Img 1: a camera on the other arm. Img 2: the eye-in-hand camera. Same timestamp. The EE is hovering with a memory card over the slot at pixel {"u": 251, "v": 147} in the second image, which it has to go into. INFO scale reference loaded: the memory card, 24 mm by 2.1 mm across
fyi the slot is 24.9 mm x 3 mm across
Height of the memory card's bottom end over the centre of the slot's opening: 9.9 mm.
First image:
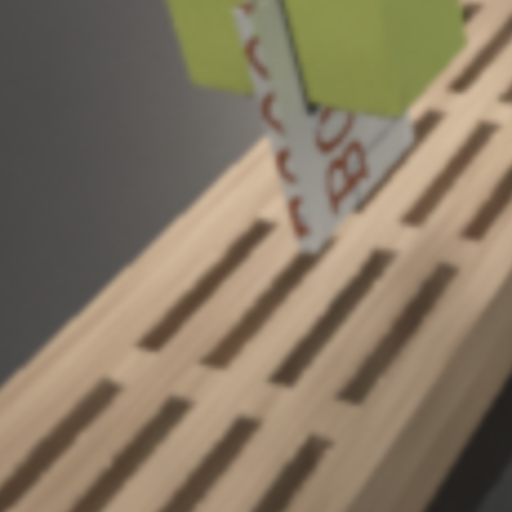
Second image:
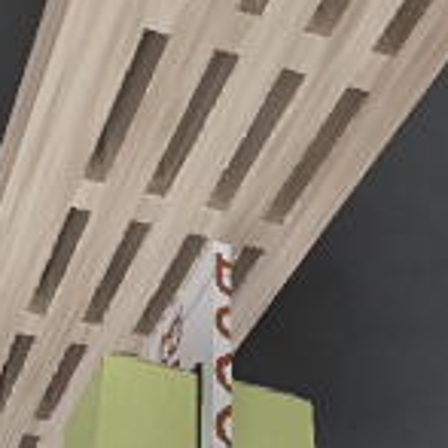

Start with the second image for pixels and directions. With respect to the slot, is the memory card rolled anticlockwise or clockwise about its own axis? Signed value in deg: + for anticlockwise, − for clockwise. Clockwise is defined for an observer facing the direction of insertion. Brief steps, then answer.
Across its leading end, its midline runs from (179, 295) to (194, 299)
Matched to the slot, that would run from (179, 295) to (194, 299)
So it's rolled about 0°
Answer: 0
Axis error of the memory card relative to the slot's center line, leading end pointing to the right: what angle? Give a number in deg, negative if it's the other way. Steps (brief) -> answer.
Leading end at (187, 297)
10 mm back along its center line: (185, 358)
If it were straight, that would be at (190, 359)
The difference has a component of 4.9 px to the left
At about 7.83 px/mm, that's 4.9 / 7.83 = 0.6 mm
Its tail end leans asin(0.6 / 10) = 3° that way, so its leading end points to the right
Answer: +3
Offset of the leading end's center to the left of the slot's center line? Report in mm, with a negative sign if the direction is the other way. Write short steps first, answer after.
Leading end at (187, 297), slot at (251, 147)
Gap along the axis ≈ 9.9 mm
Pushed straight in, it lands at (184, 241)
Its miss has a component of 75.8 px to the left
Scale that way ≈ 7.51 px/mm
Offset = 75.8 / 7.51 = 10.1 mm
Answer: +10.1
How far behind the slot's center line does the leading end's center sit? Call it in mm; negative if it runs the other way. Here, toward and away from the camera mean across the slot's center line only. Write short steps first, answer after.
The second image: leading end at (187, 297), slot at (251, 147)
The first image: leading end at (360, 193), slot at (452, 170)
Let g be the gap along the axis, d the offset away from the second image's camera, and s the offset to the right in the second image
s ≈ -10.1 mm
In the second image it looks 18.6 mm out along the axis: 0.7 g + 0.72 d + 0.04 s = 18.6
In the first image it looks -1.7 mm out along the axis: 0.8 g - 0.6 d - 0.04 s = -1.7
Solving: g = 9.9 mm, d = 16.7 mm
Answer: +16.7
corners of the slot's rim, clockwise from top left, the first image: (482, 120), (501, 124), (419, 226), (398, 221)
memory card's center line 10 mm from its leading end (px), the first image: (344, 125)
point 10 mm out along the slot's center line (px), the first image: (446, 111)
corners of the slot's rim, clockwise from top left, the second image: (283, 69), (307, 76), (224, 213), (204, 208)
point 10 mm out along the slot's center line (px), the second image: (259, 205)
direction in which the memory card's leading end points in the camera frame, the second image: [0.02, -0.77, 0.63]
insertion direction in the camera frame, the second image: [-0.04, -0.79, 0.62]
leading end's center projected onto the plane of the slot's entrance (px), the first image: (369, 254)
